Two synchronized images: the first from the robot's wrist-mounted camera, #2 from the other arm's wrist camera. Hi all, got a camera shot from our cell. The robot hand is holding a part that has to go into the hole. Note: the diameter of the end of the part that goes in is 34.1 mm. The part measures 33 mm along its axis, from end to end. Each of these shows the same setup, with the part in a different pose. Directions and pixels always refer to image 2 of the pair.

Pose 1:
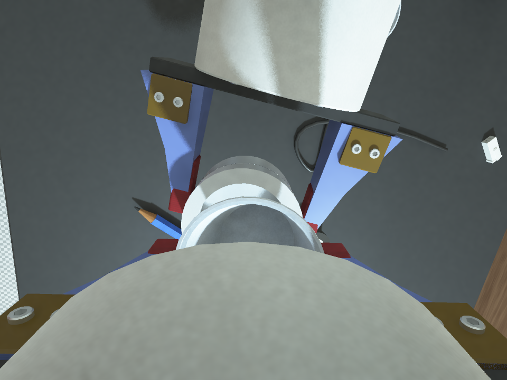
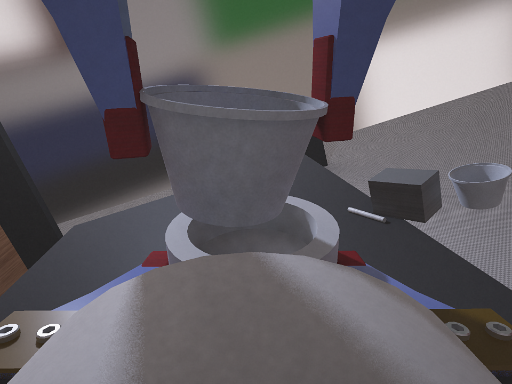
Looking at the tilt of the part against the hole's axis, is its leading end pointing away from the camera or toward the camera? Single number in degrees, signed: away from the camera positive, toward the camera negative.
2

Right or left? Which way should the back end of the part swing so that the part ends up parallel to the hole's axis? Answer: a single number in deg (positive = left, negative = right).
6

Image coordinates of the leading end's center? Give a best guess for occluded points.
(230, 200)

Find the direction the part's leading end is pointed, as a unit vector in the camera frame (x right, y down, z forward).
[-0.08, 0.92, 0.39]

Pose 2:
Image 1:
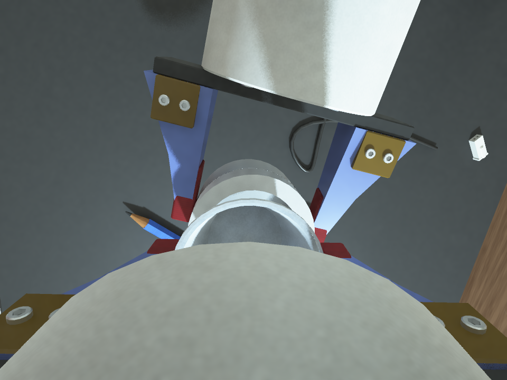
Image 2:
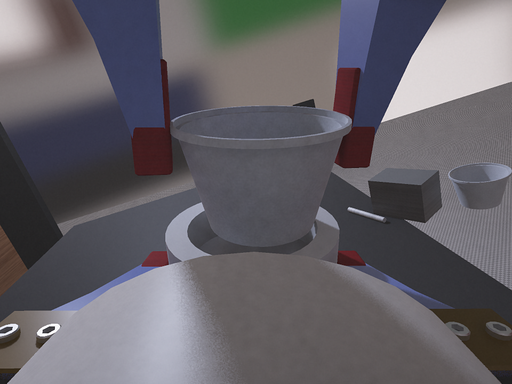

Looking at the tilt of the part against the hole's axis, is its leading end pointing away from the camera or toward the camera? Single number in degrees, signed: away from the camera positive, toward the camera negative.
2

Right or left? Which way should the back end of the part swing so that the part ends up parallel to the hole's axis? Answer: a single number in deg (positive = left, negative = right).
0

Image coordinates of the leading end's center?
(261, 218)

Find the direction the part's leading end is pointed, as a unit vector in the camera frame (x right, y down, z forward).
[0.02, 0.92, 0.40]
